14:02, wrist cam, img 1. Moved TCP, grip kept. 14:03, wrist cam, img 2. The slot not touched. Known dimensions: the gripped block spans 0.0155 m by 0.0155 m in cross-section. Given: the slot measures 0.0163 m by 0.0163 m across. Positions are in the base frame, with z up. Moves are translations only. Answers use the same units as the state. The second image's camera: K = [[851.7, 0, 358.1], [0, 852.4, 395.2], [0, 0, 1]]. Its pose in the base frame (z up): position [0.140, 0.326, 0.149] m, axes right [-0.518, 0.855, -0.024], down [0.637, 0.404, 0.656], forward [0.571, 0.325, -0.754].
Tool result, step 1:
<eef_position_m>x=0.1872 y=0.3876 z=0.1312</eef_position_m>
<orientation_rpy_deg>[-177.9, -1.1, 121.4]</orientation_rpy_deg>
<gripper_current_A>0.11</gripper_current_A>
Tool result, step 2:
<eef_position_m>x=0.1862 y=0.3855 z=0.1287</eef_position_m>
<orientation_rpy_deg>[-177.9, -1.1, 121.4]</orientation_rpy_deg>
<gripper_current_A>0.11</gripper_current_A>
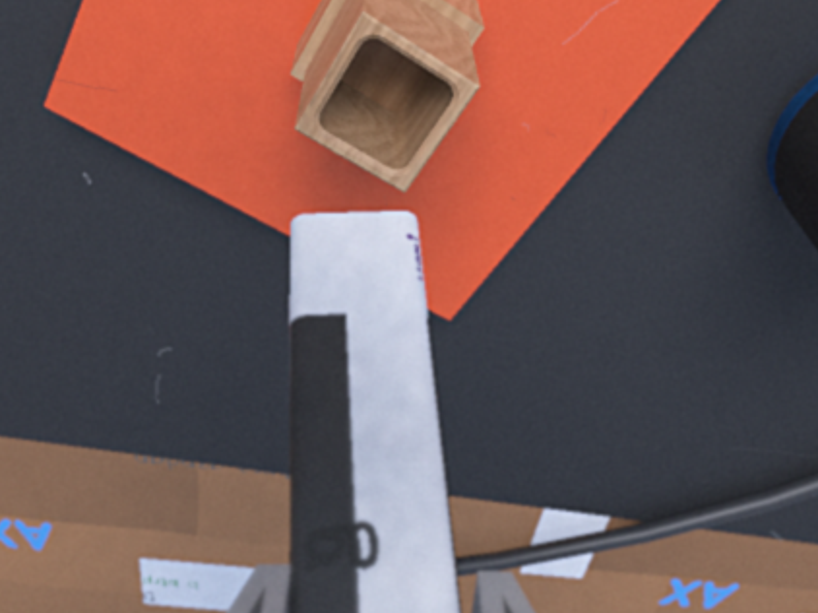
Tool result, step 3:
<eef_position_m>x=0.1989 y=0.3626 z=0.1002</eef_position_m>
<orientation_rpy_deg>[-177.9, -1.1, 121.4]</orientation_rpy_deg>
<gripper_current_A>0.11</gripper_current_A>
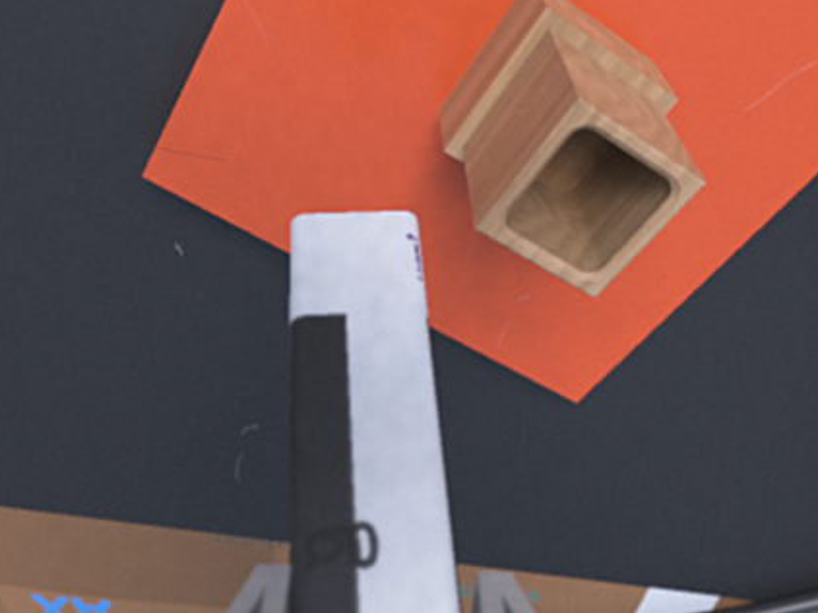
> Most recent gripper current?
0.11 A
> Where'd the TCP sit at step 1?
x=0.1872 y=0.3876 z=0.1312
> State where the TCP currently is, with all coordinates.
x=0.1989 y=0.3626 z=0.1002
